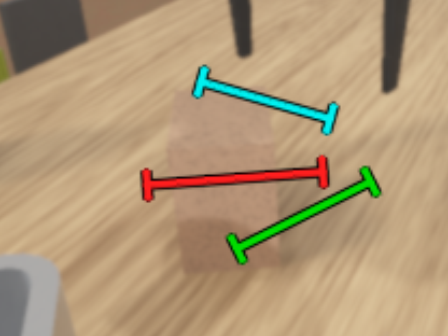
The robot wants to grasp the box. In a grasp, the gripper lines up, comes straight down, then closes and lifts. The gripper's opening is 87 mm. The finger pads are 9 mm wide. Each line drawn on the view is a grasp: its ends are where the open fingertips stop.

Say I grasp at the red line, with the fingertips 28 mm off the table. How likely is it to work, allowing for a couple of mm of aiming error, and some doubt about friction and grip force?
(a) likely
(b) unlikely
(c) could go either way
a
